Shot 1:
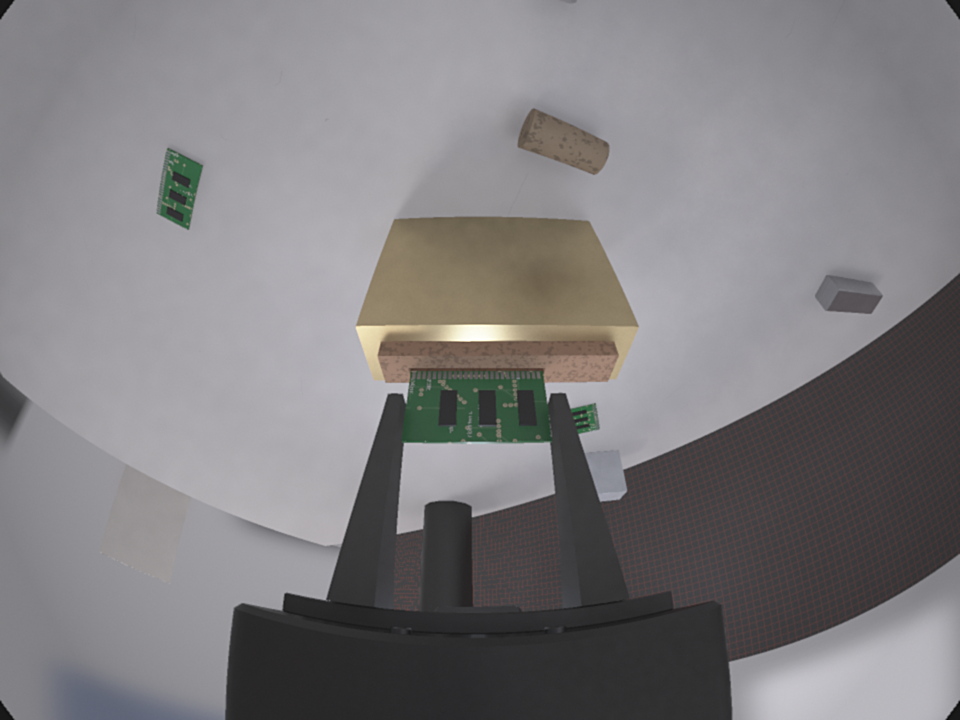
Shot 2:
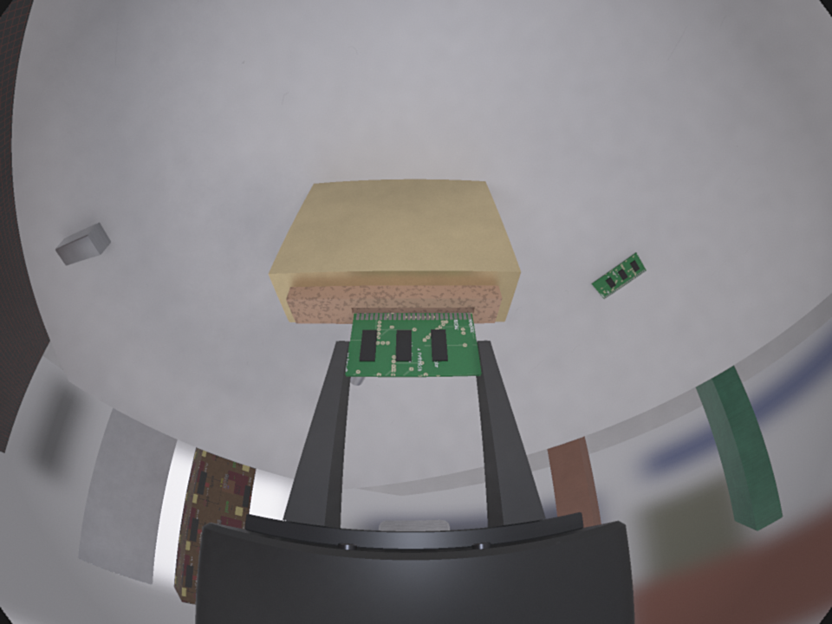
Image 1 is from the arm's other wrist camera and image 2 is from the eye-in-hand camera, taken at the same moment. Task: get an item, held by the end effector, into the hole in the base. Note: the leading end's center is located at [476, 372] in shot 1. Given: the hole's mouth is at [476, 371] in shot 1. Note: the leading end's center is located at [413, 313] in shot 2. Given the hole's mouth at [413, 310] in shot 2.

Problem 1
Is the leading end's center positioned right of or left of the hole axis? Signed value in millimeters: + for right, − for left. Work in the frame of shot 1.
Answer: 0.0
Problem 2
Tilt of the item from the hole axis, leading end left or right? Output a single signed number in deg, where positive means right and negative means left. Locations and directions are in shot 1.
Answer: 0
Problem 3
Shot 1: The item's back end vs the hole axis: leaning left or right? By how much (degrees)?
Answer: 0 degrees
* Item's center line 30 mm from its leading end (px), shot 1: [476, 440]
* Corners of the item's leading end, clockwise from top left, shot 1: [412, 370], [541, 370], [540, 373], [412, 373]
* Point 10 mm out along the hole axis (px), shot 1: [477, 392]
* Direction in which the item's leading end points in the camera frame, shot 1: [-0.01, -0.76, 0.65]
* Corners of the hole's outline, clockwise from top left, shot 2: [351, 308], [474, 307], [473, 313], [352, 313]
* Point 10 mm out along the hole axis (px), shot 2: [413, 328]
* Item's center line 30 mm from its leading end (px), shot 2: [413, 374]
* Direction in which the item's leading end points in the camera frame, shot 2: [-0.01, -0.76, 0.65]
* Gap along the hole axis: 1.0 mm
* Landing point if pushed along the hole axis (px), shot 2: [413, 311]
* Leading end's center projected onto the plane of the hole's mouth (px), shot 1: [476, 369]
